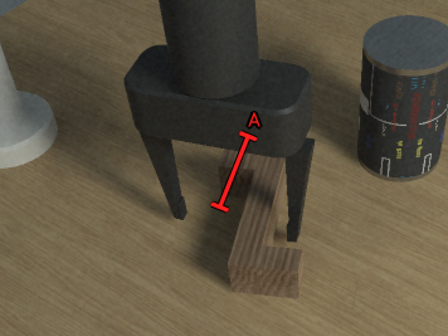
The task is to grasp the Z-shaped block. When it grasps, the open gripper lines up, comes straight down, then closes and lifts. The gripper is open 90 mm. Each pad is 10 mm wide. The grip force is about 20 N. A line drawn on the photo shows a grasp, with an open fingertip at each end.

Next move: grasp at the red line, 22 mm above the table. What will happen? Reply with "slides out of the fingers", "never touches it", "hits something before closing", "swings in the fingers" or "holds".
holds
